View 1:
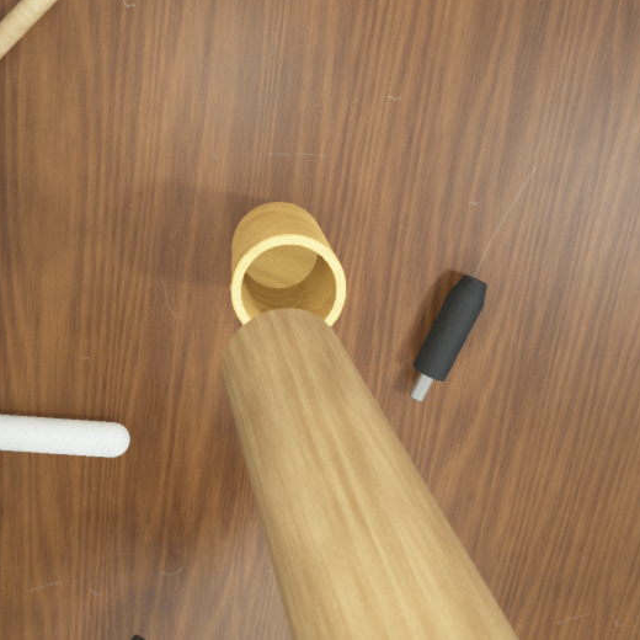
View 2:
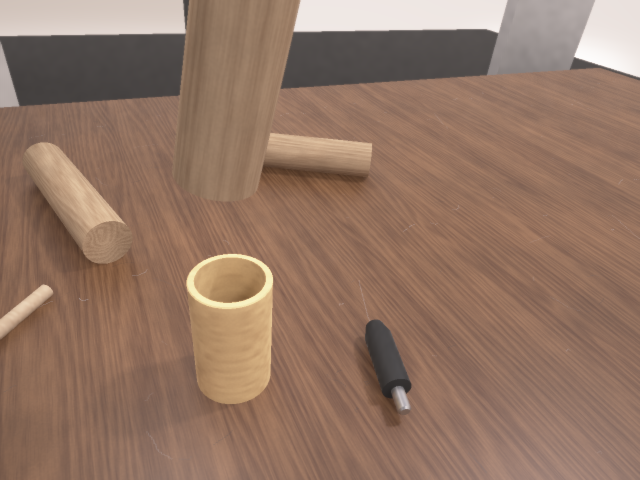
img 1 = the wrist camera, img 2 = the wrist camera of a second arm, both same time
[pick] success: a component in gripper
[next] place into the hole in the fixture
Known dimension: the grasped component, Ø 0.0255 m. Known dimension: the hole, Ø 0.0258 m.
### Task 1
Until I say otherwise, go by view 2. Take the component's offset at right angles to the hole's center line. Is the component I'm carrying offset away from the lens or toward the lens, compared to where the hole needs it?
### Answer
It's offset toward the lens.
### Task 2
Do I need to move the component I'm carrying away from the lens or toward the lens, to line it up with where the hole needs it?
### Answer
I need to move it away from the lens.
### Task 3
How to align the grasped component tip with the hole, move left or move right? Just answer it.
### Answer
right
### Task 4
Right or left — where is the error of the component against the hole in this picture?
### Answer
Left
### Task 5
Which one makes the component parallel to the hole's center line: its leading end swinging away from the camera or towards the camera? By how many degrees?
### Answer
towards, 4°
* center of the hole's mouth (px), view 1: [288, 291]
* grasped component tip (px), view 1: [282, 363]
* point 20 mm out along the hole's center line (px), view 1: [294, 314]
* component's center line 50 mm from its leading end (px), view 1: [351, 527]
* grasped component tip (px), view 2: [216, 177]
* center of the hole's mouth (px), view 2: [230, 278]
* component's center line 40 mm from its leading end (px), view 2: [238, 42]
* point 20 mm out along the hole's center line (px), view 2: [228, 232]
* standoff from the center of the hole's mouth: 0.043 m
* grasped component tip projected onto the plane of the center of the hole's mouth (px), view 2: [222, 287]
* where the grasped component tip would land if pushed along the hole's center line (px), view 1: [272, 302]
